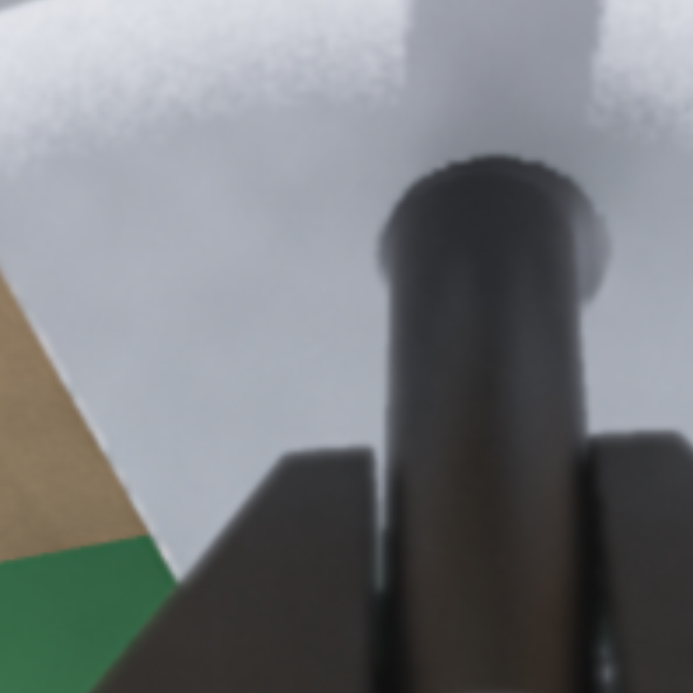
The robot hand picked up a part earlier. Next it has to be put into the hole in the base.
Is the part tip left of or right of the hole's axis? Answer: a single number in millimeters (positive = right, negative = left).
-0.5

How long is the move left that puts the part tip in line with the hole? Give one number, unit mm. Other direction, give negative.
-0.5

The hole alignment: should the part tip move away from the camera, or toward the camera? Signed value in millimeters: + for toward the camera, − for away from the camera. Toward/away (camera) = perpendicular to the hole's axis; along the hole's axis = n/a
-2.5

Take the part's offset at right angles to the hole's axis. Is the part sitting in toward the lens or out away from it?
in

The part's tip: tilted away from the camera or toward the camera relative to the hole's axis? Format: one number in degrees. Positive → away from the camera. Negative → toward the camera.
3.0

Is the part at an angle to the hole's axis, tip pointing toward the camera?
No
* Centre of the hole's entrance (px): (493, 254)
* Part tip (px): (483, 253)
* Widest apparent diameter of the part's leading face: 185 px
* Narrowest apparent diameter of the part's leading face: 157 px
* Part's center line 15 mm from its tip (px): (487, 446)
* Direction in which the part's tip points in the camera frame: [-0.01, -0.66, 0.75]
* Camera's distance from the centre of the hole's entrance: 12.6 cm
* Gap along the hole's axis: 3.4 mm
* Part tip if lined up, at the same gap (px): (496, 296)
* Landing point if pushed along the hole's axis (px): (480, 211)
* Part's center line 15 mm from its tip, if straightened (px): (496, 460)
